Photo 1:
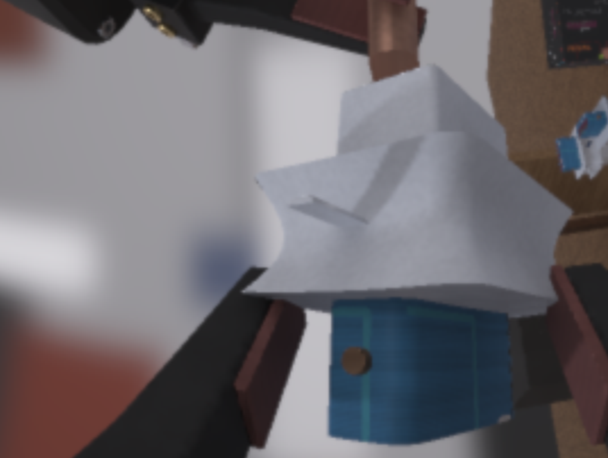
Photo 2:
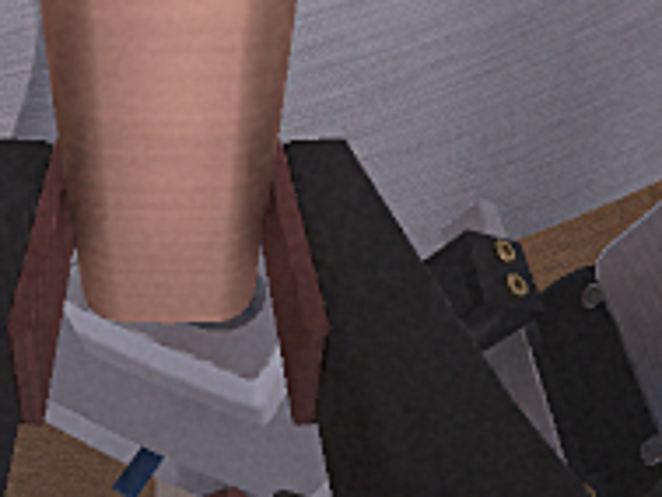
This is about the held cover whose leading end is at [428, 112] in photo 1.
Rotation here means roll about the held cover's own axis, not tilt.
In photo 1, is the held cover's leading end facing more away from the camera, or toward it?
Away
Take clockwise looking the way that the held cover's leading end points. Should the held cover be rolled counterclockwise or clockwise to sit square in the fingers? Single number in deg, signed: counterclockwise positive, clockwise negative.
-30.2
